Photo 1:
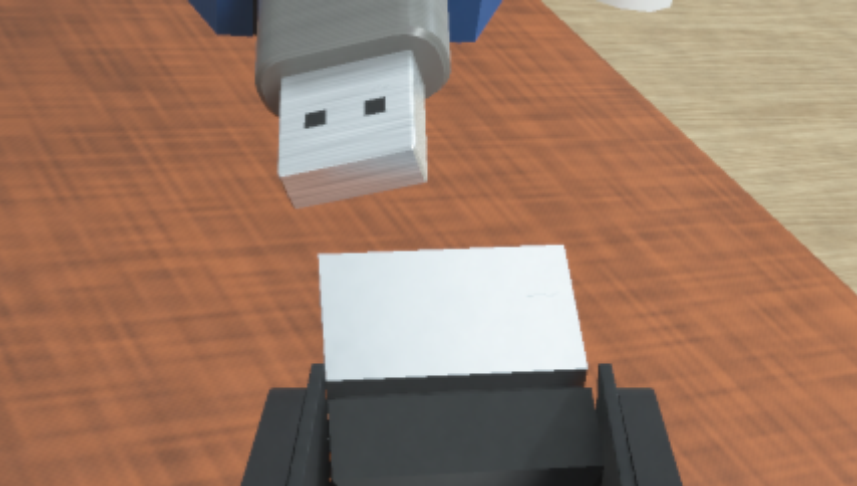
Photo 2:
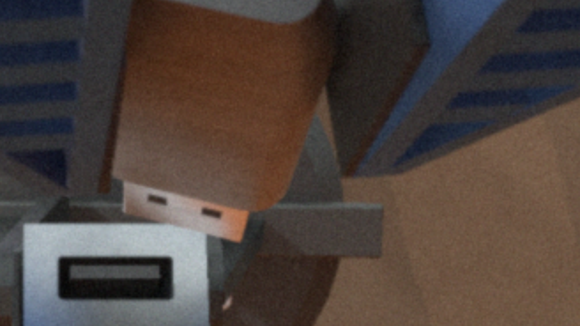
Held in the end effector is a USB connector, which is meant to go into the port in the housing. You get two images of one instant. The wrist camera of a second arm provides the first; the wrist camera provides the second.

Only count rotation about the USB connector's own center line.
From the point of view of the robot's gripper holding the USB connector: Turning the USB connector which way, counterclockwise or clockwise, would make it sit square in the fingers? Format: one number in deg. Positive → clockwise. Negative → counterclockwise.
-21
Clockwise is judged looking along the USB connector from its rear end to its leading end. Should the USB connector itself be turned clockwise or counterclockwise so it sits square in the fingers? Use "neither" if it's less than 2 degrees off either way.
Counterclockwise
